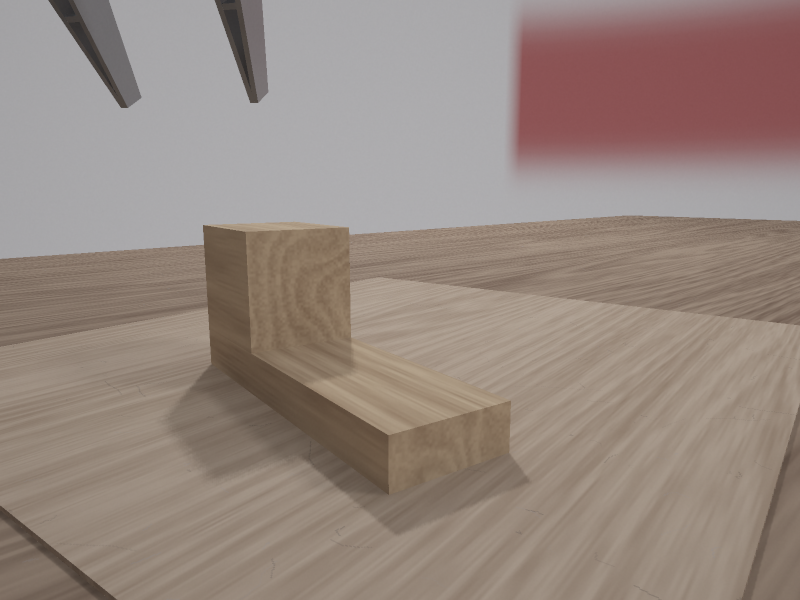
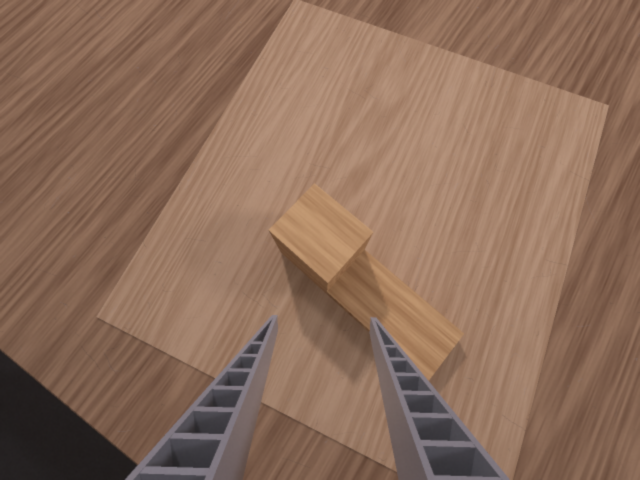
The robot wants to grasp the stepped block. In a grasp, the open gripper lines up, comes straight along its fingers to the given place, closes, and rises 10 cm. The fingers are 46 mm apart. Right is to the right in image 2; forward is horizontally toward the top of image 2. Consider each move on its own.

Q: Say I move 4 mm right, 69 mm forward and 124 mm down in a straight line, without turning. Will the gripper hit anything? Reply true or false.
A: true

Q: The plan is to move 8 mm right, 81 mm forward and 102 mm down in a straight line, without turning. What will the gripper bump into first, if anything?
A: The stepped block
